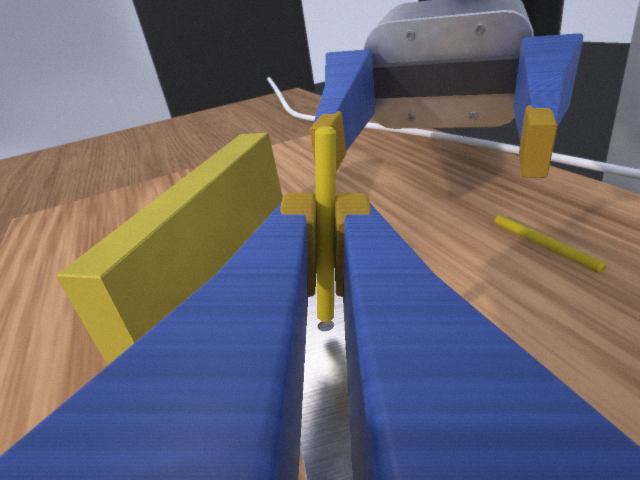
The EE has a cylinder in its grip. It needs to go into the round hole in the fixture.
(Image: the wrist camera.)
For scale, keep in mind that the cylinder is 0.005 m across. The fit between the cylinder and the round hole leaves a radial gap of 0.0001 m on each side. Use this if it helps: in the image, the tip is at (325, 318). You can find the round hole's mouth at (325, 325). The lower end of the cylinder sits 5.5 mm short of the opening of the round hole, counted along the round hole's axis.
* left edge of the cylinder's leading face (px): (320, 318)
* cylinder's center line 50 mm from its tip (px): (325, 148)
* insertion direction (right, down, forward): [0.14, 0.85, 0.51]
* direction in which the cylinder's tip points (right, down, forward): [0.00, 0.89, 0.46]
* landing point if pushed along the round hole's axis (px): (328, 332)
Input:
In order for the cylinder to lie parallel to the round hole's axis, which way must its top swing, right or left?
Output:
left
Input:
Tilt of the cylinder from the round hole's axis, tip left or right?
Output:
left
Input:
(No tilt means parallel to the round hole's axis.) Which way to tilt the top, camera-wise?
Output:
Toward the camera.
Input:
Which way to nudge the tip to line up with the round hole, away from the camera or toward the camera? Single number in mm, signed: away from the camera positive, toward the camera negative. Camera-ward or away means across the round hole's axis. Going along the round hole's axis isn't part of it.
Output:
3.3
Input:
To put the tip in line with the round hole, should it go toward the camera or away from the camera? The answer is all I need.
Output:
away
